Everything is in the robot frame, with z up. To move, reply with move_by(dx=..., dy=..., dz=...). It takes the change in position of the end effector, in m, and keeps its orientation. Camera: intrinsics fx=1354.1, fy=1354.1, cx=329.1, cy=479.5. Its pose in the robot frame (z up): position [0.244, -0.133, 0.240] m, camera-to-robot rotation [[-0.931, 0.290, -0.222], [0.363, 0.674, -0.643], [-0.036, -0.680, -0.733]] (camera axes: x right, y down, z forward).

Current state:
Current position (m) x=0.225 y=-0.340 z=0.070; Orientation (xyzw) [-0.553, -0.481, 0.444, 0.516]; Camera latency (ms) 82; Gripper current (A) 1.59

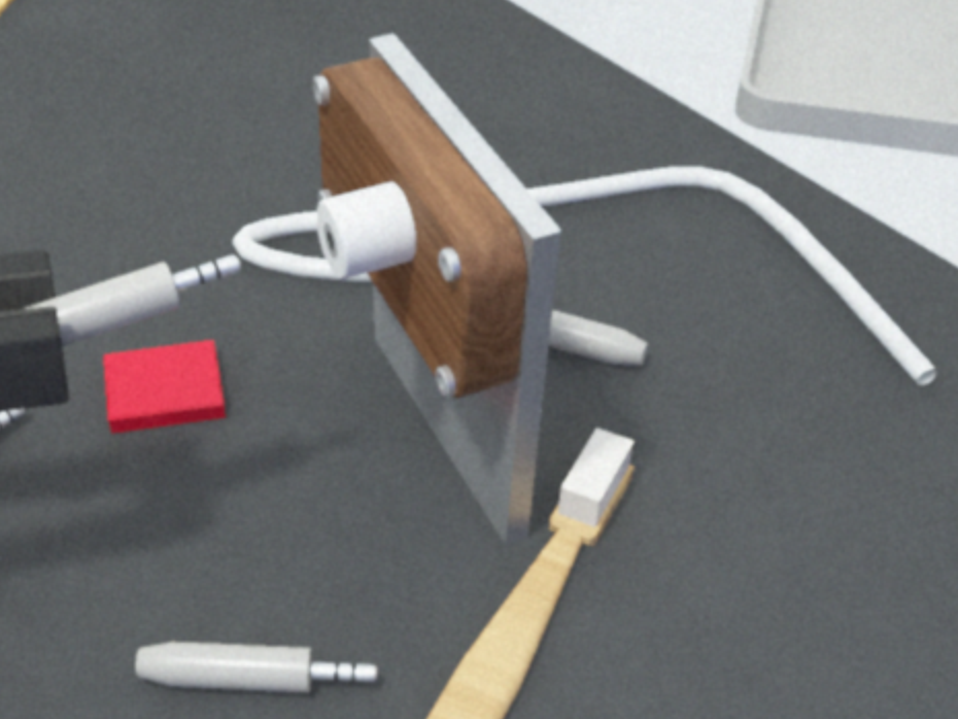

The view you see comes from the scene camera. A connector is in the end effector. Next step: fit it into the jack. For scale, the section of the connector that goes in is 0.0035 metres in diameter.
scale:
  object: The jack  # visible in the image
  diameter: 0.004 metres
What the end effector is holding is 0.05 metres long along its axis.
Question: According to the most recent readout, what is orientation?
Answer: [-0.553, -0.481, 0.444, 0.516]
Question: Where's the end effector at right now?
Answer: x=0.225 y=-0.340 z=0.070
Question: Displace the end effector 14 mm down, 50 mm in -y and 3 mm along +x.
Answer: move_by(dx=0.003, dy=-0.050, dz=-0.014)
